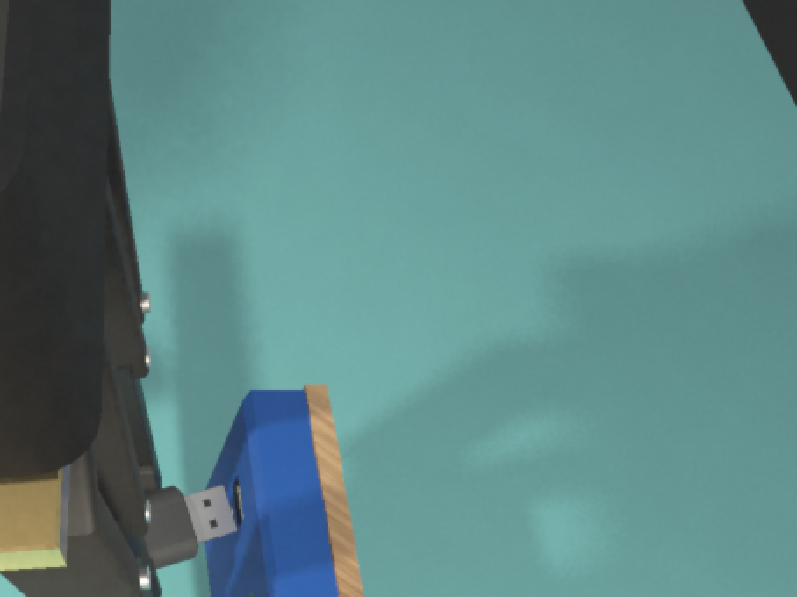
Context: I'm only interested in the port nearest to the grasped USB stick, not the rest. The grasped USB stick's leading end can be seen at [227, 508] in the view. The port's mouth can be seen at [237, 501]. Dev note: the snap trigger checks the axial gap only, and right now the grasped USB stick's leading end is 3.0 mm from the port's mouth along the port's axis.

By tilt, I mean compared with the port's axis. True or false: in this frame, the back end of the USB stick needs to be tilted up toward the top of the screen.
True
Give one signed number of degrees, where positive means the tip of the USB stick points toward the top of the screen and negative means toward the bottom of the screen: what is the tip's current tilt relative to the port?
15
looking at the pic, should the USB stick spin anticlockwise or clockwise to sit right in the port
anticlockwise
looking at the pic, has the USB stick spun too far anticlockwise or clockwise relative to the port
clockwise
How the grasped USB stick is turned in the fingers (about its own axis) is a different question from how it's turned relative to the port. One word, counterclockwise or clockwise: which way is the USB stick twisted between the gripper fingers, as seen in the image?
clockwise
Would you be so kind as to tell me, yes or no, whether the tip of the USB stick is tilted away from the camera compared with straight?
Yes
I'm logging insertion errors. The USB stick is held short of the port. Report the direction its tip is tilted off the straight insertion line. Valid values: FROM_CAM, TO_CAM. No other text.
FROM_CAM
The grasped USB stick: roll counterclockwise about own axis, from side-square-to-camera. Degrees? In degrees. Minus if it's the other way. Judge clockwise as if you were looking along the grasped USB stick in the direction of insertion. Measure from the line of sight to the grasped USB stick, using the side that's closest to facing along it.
+3
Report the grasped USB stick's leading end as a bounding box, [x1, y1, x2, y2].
[217, 484, 238, 533]
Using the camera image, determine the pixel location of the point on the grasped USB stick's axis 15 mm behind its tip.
[173, 524]
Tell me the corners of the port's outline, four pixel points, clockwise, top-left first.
[237, 474], [243, 518], [238, 528], [232, 484]
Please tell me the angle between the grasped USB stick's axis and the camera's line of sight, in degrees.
66
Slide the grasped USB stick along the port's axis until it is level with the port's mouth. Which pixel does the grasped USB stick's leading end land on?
[239, 508]
